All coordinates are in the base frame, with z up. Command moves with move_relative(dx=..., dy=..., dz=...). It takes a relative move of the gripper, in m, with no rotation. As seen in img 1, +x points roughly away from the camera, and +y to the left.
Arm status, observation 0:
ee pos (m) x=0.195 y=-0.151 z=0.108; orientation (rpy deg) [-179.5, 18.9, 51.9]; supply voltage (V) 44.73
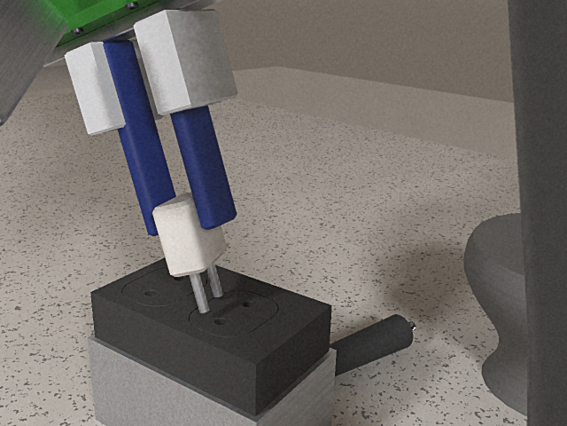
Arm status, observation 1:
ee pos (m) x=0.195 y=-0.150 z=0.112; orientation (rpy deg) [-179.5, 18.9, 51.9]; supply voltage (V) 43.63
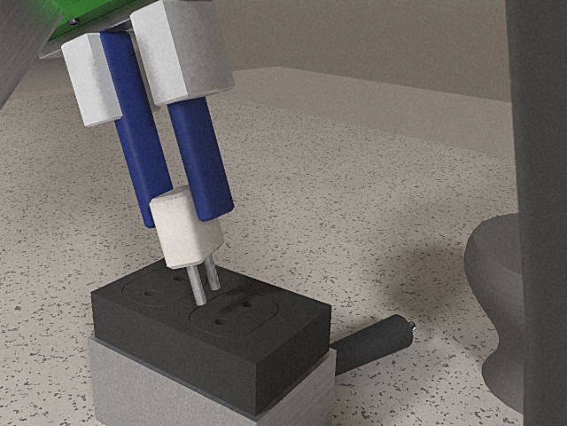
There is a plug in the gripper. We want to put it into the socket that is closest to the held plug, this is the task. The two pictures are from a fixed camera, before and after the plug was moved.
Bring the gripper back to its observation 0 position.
move_relative(dx=0.000, dy=-0.001, dz=-0.004)
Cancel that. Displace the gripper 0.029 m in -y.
move_relative(dx=0.000, dy=-0.029, dz=0.000)
